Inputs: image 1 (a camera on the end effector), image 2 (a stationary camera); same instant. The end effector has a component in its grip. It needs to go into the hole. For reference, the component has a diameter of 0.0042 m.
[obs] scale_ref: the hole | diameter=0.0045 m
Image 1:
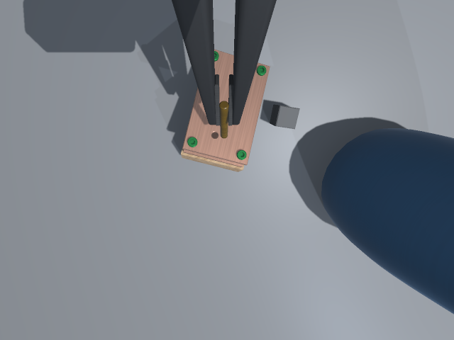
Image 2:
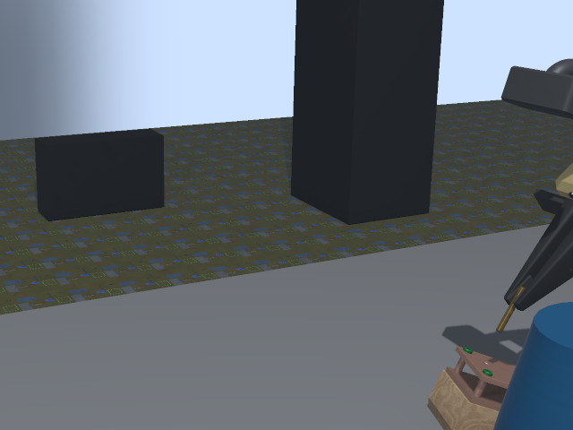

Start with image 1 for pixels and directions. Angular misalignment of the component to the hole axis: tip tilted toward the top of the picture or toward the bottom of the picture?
down
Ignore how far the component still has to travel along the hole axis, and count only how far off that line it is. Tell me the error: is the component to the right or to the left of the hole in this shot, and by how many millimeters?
To the right, 3.1 millimeters
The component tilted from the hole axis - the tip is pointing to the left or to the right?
right
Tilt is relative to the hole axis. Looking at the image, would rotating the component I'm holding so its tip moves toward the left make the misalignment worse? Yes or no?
No
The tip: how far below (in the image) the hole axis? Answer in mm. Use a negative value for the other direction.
+5.6
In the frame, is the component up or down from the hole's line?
It's down from the line in the frame.
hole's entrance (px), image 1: [214, 135]
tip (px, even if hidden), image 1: [224, 135]
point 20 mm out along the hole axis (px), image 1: [217, 127]
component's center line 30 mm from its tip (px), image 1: [224, 107]
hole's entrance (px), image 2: [485, 363]
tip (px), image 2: [498, 331]
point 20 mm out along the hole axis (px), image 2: [498, 337]
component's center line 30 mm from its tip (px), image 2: [521, 291]
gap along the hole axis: 24.6 mm
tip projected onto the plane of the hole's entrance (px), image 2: [482, 364]
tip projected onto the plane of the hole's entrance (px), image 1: [219, 143]
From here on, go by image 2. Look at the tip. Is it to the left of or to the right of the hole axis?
left
